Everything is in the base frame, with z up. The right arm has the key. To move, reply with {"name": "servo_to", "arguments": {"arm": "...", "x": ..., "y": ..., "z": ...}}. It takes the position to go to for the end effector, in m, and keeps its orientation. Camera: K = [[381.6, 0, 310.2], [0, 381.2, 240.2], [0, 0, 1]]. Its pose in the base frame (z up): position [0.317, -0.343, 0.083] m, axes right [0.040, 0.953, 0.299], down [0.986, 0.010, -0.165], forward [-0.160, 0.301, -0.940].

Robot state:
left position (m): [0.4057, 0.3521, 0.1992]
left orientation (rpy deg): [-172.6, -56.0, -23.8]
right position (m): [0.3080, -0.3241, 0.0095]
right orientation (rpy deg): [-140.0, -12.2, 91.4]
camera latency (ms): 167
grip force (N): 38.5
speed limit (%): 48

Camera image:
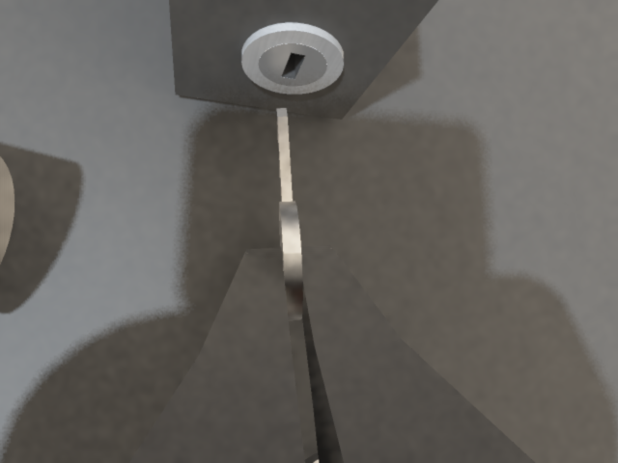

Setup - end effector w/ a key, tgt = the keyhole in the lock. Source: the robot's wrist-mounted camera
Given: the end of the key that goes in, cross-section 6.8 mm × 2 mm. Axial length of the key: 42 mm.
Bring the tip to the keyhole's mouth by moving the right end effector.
{"name": "servo_to", "arguments": {"arm": "right", "x": 0.3036, "y": -0.3238, "z": 0.0181}}
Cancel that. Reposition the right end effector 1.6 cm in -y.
{"name": "servo_to", "arguments": {"arm": "right", "x": 0.3080, "y": -0.3401, "z": 0.0095}}
